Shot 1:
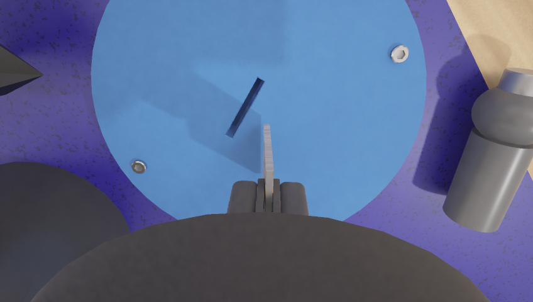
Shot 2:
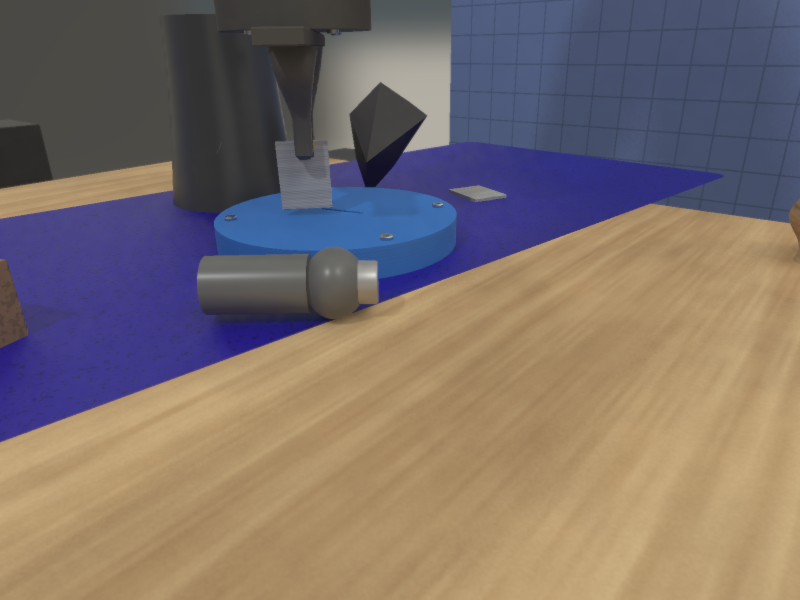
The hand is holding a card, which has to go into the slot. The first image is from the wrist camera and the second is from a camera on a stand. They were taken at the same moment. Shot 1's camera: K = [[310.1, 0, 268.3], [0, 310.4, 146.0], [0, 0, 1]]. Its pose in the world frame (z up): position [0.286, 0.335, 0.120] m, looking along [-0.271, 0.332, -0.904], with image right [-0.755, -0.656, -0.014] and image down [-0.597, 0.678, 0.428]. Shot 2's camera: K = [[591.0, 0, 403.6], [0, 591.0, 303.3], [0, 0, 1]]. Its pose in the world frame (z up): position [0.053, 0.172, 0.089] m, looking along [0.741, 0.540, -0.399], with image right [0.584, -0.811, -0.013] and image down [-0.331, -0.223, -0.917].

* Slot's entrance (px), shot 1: (244, 109)
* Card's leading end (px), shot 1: (266, 154)
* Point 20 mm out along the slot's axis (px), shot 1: (238, 130)
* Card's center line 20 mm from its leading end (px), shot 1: (267, 184)
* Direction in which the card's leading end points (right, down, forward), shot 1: [-0.03, -0.44, 0.90]
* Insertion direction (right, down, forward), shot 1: [0.01, -0.43, 0.90]
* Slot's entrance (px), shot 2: (341, 210)
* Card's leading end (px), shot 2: (307, 208)
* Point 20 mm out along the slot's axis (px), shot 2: (339, 170)
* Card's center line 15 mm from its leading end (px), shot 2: (304, 177)
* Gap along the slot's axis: 3.8 mm
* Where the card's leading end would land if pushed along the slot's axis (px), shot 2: (308, 215)
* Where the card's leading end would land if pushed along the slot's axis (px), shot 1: (266, 149)

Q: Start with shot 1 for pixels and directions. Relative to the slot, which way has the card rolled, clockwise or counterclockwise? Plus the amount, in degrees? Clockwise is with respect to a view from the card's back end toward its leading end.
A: 28° counterclockwise

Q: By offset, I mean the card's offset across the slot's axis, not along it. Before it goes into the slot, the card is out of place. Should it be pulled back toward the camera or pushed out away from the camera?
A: Pulled back

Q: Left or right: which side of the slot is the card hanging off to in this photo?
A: right

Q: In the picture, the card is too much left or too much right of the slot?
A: Too much right

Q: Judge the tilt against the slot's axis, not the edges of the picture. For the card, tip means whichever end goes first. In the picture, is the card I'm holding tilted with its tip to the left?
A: Yes

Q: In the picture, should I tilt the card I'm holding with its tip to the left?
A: No
